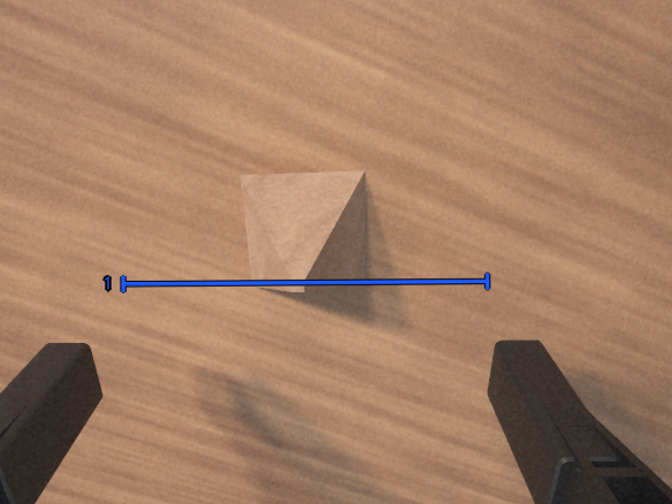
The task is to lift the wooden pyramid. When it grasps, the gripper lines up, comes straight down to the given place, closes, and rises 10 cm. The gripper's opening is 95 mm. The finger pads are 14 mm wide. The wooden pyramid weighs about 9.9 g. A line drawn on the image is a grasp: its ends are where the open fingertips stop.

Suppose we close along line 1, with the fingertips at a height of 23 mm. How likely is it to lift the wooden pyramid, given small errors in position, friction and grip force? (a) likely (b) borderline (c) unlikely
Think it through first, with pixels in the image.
Open fingertips: (123, 284) and (487, 281)
Way in: clear.
The fingers overlap it by 13 mm from their tips.
Width at the pads: 13 mm
Once gripped, the pads press on it about 25° from head-on.
Weight: about 9.9 g
Center of mass: (304, 243), 3 mm horizontally from the middle of where it's gripped
The pads can hold that.
Answer: a
